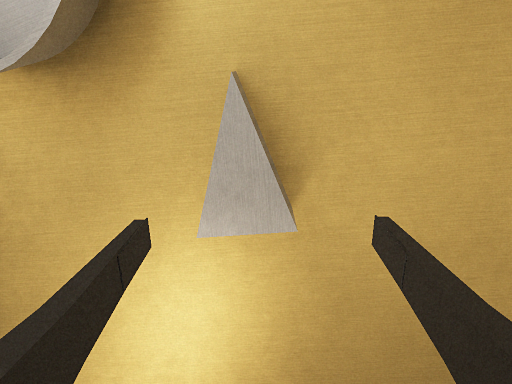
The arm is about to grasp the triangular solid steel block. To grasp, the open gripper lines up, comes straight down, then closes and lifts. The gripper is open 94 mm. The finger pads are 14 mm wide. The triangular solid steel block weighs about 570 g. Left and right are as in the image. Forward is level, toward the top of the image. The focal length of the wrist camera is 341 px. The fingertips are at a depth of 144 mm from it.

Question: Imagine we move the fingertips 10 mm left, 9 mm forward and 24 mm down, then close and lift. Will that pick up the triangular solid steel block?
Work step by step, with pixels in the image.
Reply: Open fingertips: (141, 192) and (337, 189)
Their height above the table: 42 mm
Way in: clear.
Between the pads: nothing. They close 8 mm short of it.
Answer: No
